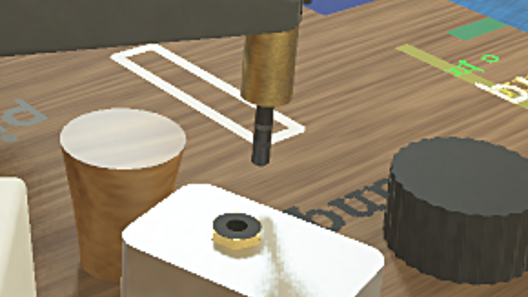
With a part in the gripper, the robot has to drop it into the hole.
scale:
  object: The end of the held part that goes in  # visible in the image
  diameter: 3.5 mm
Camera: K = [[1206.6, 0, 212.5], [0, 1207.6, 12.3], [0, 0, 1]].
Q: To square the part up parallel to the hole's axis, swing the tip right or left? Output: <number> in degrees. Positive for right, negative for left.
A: +1

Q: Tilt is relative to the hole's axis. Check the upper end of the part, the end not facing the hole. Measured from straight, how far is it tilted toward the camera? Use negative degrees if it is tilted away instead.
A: -3°

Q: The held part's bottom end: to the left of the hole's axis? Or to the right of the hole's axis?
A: Right

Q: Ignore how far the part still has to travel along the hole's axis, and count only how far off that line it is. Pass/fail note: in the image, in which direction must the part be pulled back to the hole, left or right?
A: Left

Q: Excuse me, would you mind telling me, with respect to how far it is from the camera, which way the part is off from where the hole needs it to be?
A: Too far from the camera

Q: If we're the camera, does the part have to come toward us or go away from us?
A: toward us

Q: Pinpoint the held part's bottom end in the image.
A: (260, 163)

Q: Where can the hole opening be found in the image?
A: (236, 225)

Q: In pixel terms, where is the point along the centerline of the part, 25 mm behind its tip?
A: (270, 40)

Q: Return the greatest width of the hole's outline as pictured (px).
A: 21 px

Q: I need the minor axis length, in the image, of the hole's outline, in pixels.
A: 12 px

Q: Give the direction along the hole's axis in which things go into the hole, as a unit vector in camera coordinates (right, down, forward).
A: [-0.05, 0.92, 0.38]

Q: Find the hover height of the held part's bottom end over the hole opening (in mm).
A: 3.9 mm

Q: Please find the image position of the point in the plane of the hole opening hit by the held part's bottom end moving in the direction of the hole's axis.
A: (258, 181)
